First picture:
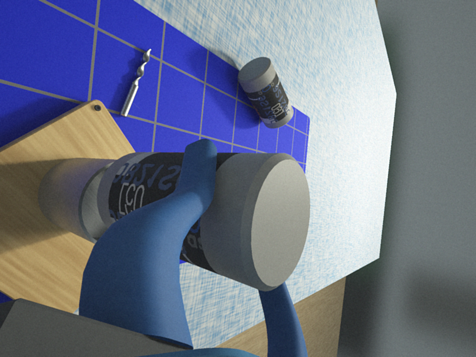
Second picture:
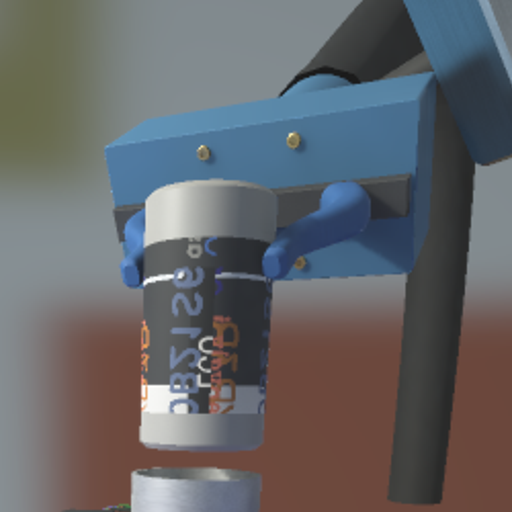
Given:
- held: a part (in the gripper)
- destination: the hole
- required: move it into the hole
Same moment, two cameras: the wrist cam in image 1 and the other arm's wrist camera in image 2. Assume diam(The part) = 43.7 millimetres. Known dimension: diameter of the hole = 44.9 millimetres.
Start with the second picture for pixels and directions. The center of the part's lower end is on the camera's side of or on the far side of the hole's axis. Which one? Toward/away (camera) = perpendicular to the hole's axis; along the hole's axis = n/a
Camera's side

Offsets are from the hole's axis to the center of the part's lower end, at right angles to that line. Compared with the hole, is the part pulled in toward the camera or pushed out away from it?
Pulled in

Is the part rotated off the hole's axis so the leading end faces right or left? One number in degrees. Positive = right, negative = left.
0
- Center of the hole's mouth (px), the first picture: (127,204)
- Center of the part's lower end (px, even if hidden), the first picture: (139,194)
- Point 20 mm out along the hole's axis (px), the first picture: (149,210)
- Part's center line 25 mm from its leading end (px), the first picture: (170,200)
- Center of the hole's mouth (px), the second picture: (196,473)
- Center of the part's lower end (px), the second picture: (200,447)
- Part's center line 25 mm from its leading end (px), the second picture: (203,375)
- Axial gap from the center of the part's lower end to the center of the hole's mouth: 10.1 mm
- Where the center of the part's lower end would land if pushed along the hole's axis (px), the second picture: (199,475)
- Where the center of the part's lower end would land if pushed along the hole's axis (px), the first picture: (128,192)
